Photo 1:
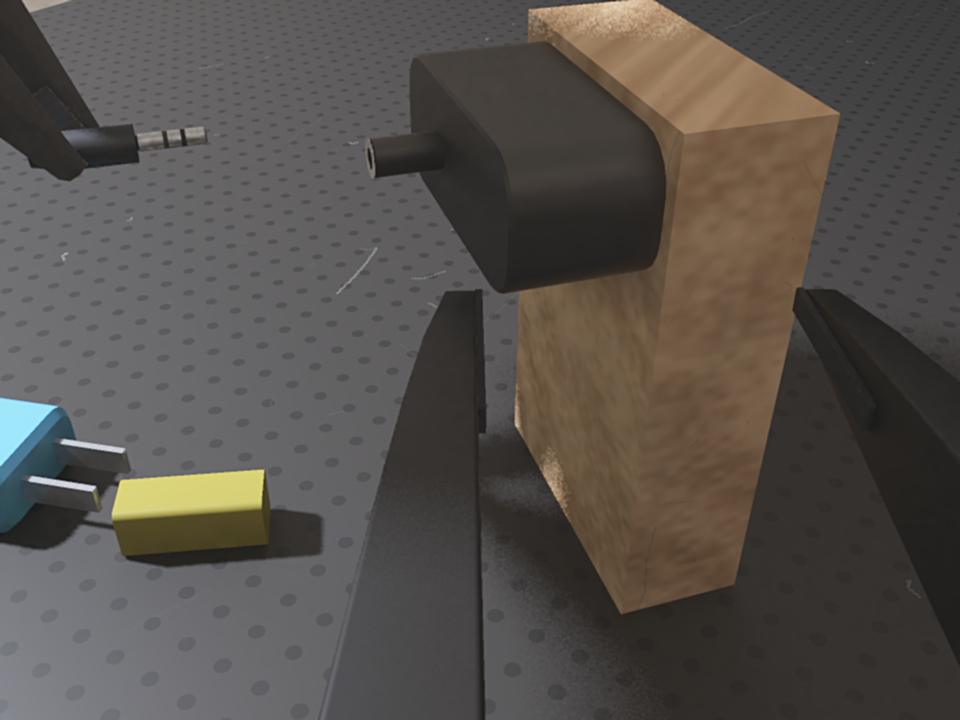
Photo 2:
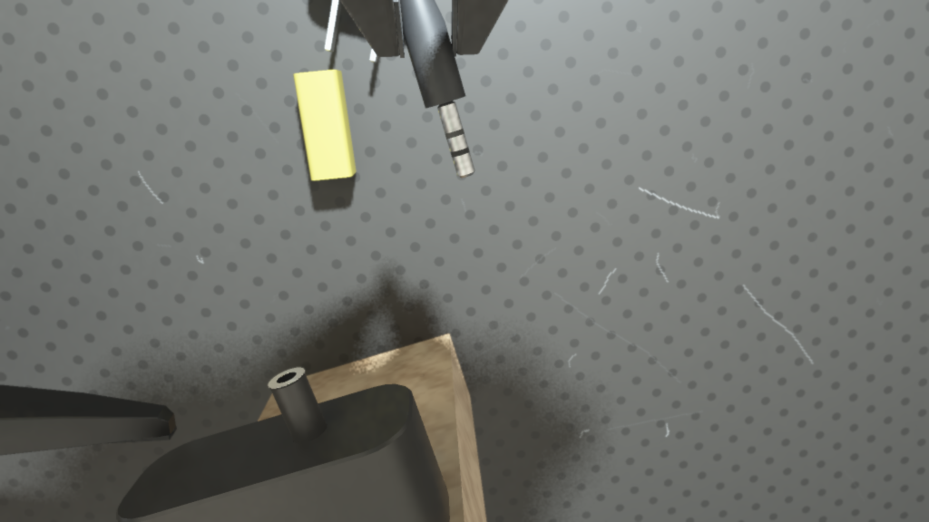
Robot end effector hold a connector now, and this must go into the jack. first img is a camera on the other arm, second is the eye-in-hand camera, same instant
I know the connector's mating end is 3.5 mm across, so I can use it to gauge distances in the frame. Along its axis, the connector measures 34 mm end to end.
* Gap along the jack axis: 25 mm
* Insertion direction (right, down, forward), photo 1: [0.95, -0.17, 0.25]
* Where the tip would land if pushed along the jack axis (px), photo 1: (327,121)
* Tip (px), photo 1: (207,135)
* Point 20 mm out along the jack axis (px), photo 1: (252,173)
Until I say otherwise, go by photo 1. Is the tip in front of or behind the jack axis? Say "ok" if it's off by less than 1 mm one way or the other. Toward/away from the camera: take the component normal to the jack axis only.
Behind
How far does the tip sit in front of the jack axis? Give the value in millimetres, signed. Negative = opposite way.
-44
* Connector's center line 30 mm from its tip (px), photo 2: (419,11)
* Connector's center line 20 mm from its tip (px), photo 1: (104,146)
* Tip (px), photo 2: (467,175)
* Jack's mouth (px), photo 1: (370,158)
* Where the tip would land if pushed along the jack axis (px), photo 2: (501,293)
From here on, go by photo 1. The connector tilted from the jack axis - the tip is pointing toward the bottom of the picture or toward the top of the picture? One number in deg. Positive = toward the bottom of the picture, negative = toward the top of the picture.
0
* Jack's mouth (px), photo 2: (286,377)
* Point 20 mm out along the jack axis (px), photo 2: (244,281)
